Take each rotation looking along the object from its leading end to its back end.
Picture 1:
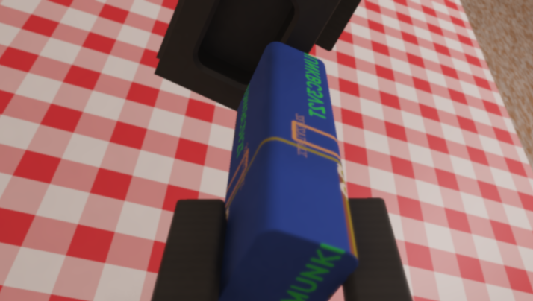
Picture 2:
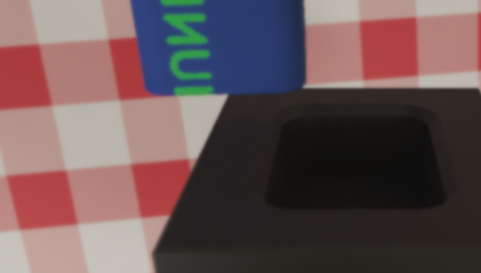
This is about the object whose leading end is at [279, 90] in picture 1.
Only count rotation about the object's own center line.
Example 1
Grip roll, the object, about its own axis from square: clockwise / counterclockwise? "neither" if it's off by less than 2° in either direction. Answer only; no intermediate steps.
Counterclockwise
